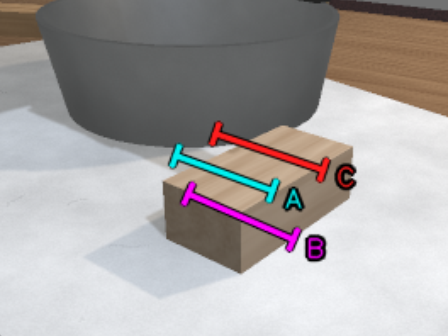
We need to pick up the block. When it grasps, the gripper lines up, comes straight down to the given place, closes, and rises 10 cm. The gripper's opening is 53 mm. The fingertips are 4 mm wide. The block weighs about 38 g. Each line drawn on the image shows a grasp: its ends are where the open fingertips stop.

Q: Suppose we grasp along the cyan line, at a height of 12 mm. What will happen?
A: A finger hits the block on the way in.
